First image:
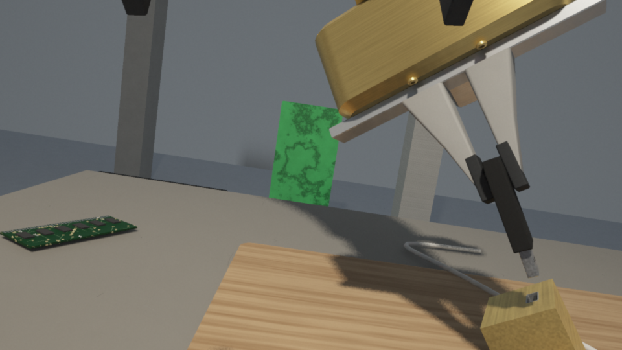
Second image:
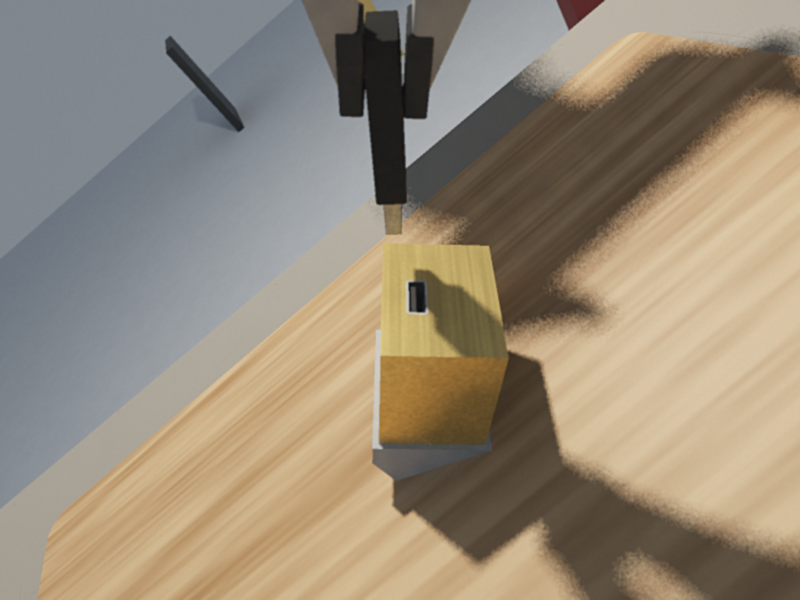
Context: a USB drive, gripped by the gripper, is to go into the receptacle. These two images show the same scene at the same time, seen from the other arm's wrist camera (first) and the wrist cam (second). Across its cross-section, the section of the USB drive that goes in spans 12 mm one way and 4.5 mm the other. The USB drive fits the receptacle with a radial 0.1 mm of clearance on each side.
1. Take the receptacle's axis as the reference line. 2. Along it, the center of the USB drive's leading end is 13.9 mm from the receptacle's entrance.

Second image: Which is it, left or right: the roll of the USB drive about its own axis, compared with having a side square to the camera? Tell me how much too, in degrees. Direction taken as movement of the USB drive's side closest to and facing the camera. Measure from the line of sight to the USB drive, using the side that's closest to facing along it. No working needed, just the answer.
Left, 2 deg
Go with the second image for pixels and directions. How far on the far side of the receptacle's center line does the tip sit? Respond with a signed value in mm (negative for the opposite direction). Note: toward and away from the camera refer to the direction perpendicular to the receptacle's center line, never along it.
15.2
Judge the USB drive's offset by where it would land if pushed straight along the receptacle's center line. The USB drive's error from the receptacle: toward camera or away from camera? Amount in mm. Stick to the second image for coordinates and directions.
Away from camera, 15.2 mm.
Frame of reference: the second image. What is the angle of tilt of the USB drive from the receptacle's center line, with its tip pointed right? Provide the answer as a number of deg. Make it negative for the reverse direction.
5
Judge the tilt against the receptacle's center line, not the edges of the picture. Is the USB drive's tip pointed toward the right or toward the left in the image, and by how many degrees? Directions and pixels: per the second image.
Toward the right, 5°
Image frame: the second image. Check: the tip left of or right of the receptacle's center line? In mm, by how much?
Left, 7.5 mm
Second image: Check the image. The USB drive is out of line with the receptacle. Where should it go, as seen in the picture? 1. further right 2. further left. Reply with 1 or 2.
1
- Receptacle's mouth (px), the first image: [532, 297]
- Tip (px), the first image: [533, 273]
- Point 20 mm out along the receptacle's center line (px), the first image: [513, 257]
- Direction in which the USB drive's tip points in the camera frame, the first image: [0.32, 0.95, -0.08]
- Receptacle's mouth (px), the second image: [416, 296]
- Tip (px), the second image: [394, 221]
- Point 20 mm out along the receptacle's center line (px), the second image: [421, 240]
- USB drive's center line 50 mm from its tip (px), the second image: [382, 38]
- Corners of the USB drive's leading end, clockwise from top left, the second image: [386, 208], [401, 208], [402, 235], [385, 235]
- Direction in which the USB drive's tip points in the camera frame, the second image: [0.04, 0.70, 0.72]
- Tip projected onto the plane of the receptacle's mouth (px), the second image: [392, 259]
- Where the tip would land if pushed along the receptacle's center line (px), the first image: [547, 304]
